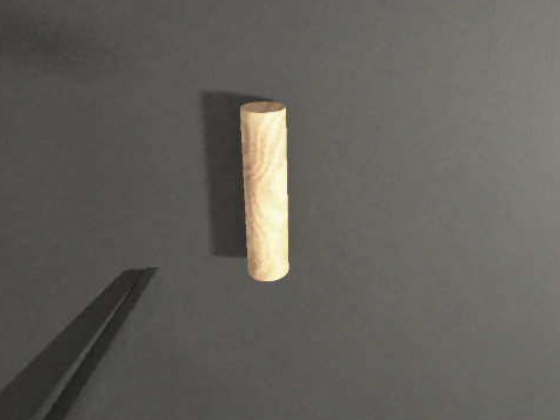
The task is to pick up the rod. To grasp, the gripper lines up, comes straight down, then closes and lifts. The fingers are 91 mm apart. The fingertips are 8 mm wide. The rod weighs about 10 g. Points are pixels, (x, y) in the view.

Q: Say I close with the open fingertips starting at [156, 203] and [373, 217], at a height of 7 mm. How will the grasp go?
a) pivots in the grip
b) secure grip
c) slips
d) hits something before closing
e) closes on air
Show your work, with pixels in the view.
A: Way in: clear.
The fingers overlap it by 10 mm from their tips.
Width at the pads: 17 mm
Once gripped, the pads press on it head-on.
Weight: about 10 g
Center of mass: [265, 193], 9 mm horizontally from the middle of where it's gripped
The pads can hold that.
Answer: b
